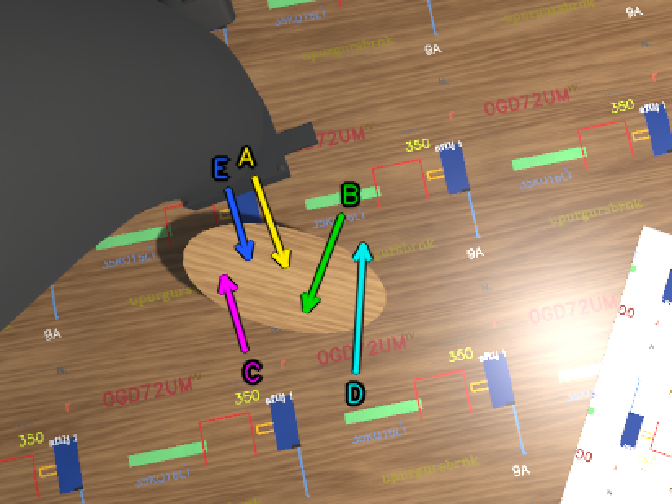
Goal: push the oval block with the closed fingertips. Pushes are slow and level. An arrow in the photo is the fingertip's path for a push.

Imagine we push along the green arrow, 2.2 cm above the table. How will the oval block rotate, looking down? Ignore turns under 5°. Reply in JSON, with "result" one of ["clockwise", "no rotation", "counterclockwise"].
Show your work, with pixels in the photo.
The push goes from (341, 215) to (306, 309).
In the photo, it goes mostly down.
The center of mass is at (287, 276).
The push's line passes right of the center of mass.
Pushing down, right of the center of mass, turns it clockwise.
Answer: {"result": "clockwise"}
